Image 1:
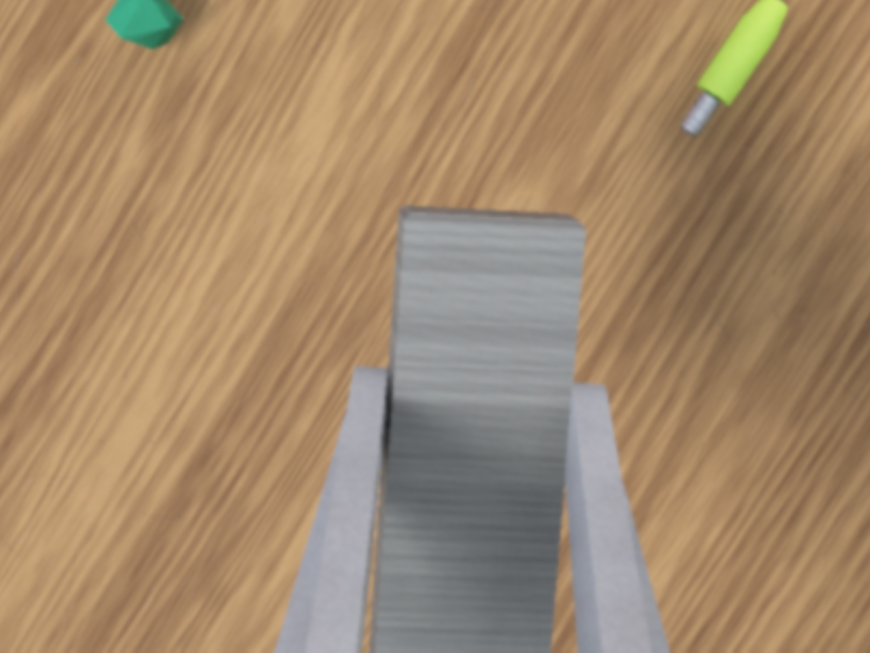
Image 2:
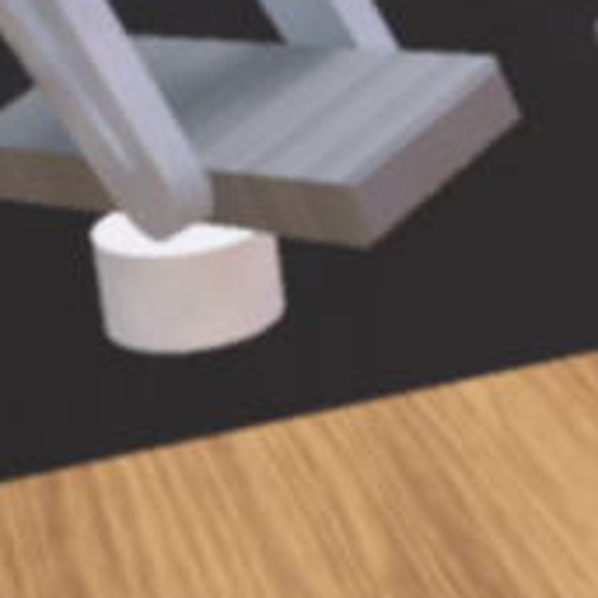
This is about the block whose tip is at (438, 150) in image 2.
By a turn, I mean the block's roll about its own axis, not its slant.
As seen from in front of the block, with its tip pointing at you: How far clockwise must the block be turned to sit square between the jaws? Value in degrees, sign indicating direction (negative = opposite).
8
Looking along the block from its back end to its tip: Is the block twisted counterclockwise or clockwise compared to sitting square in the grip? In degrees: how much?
clockwise, 8°
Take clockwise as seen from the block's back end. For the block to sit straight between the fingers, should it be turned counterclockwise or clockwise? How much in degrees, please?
counterclockwise, 8°
